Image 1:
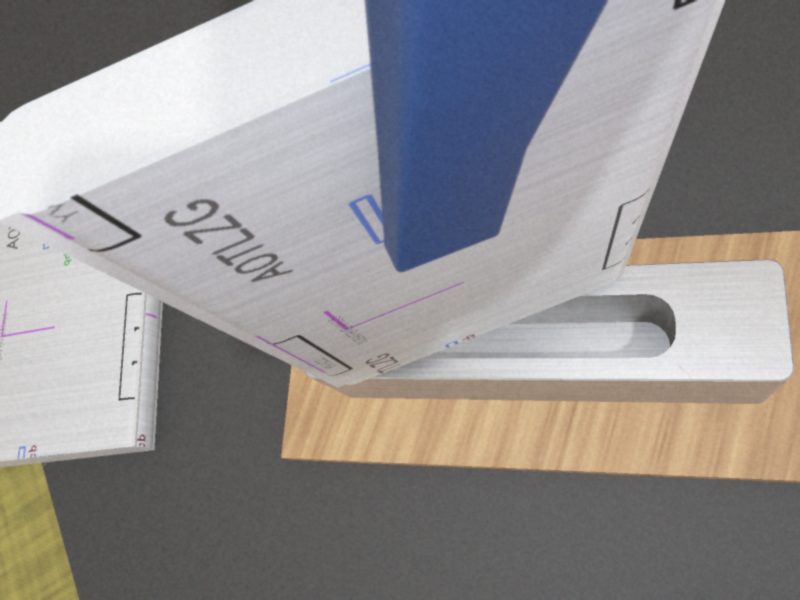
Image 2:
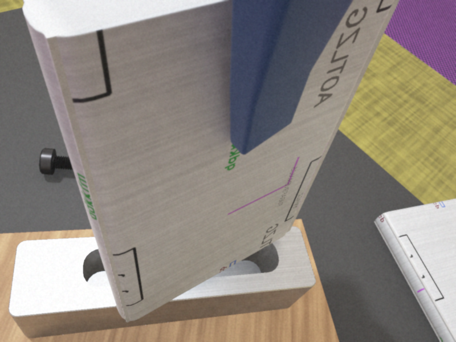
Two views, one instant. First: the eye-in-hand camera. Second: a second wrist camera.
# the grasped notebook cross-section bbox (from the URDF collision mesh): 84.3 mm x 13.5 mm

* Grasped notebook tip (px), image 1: (471, 313)
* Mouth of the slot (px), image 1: (505, 327)
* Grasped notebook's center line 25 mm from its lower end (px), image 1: (461, 288)
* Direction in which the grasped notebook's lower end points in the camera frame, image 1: [0.19, 0.26, 0.95]
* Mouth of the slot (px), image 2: (187, 260)
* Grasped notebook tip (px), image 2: (208, 262)
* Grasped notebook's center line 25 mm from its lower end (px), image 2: (213, 234)
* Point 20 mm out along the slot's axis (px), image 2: (194, 241)
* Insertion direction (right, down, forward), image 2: [-0.23, 0.58, 0.79]
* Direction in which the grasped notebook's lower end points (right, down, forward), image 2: [-0.11, 0.61, 0.78]
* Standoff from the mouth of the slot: 4 mm
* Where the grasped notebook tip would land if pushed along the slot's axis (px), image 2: (206, 265)
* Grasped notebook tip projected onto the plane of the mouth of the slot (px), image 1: (474, 317)
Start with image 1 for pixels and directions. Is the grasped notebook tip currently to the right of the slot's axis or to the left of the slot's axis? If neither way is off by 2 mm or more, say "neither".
Left
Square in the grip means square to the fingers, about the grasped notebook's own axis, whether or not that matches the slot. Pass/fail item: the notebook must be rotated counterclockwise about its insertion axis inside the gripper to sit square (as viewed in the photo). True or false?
True
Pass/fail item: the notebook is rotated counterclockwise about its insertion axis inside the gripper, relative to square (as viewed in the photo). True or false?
False
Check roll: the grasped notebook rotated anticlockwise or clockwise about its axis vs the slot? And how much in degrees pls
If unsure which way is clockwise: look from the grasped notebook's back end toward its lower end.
23° anticlockwise
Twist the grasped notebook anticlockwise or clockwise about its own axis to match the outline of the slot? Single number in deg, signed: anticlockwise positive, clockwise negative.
-23
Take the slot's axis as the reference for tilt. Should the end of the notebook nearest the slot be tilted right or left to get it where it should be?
right
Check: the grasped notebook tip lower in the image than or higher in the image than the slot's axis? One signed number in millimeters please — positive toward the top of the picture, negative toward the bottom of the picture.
4
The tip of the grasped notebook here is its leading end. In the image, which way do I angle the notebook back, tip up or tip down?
Tip down
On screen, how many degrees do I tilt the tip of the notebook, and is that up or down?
3°, down
